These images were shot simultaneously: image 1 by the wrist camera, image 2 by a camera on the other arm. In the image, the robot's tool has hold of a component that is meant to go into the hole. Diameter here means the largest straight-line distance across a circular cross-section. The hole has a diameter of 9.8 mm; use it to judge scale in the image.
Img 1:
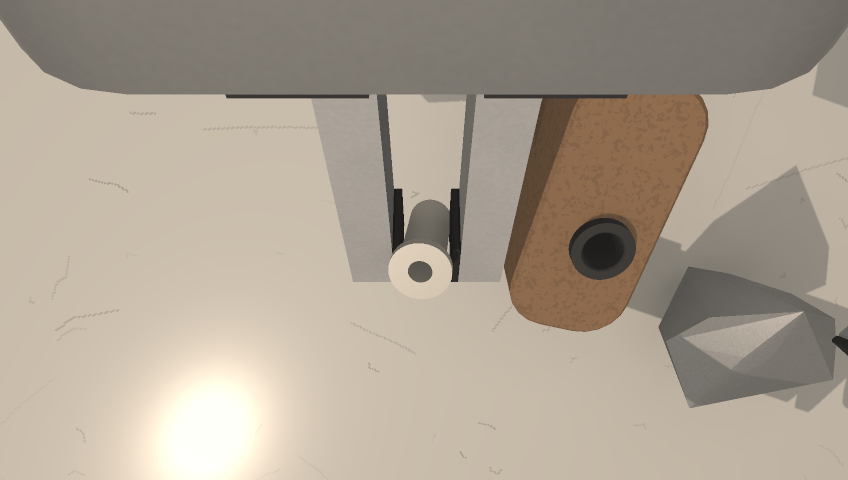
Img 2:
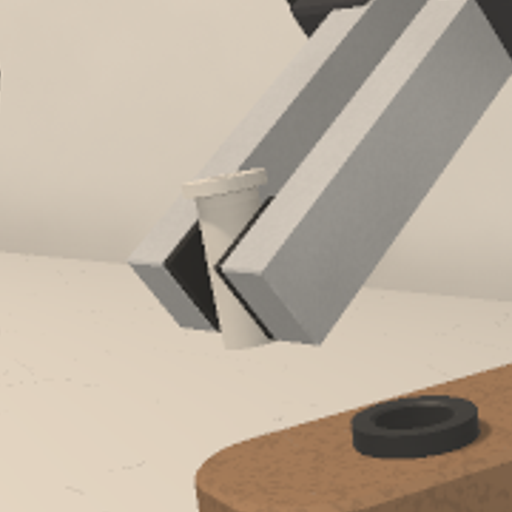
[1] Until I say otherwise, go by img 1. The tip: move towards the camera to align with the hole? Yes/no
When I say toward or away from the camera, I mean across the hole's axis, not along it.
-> no

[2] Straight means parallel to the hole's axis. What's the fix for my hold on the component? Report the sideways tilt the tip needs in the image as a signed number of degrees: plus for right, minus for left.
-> -5°

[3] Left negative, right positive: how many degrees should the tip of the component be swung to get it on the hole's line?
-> -5°

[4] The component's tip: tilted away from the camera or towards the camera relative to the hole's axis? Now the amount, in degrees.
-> away, 2°

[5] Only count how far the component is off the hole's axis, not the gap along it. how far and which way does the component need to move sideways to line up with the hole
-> 35.4 mm right
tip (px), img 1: (430, 218)
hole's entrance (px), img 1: (603, 252)
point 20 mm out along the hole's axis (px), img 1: (627, 297)
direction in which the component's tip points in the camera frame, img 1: [0.09, -0.45, 0.89]
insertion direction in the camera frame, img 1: [-0.01, -0.46, 0.89]
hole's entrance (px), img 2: (413, 414)
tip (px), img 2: (255, 341)
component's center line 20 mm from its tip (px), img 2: (228, 204)
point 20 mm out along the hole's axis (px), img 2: (392, 249)
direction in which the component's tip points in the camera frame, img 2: [0.19, 0.98, 0.01]
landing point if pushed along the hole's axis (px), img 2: (257, 358)
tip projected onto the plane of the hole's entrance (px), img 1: (430, 213)

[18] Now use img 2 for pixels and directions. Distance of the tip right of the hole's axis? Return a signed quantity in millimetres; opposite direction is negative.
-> -19.1

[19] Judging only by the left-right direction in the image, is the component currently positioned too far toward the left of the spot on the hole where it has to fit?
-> Yes
